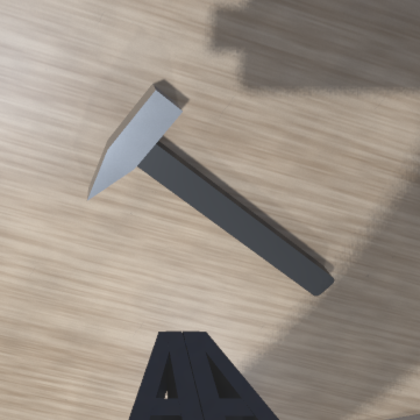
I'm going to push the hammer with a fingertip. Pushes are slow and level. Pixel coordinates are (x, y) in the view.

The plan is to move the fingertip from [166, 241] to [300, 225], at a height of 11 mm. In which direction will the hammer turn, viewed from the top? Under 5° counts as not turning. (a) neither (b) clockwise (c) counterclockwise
c

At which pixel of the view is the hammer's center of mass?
[147, 148]

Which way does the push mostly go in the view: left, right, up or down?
right
